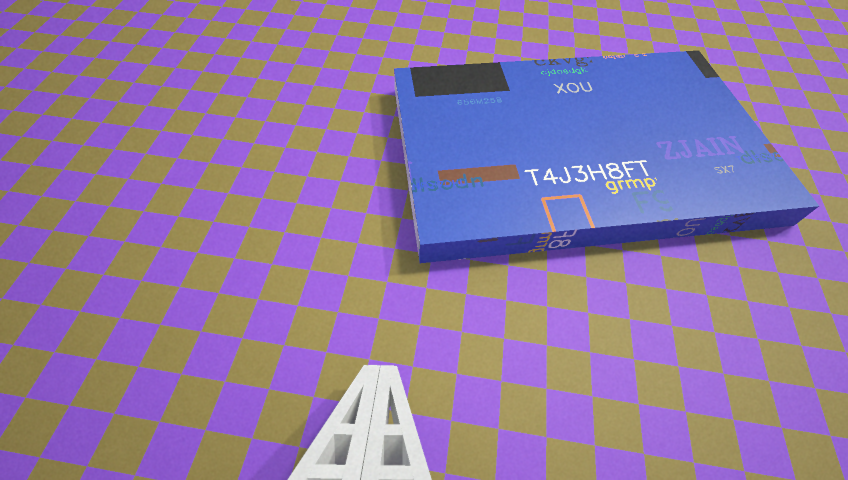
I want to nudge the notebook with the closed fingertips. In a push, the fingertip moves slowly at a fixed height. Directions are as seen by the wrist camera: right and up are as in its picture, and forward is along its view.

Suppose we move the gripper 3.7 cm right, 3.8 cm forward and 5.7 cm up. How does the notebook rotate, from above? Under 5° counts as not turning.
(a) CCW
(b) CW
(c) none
b

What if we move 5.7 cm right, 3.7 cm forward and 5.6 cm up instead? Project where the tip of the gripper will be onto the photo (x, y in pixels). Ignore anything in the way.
(540, 196)

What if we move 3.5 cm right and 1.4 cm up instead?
(496, 327)
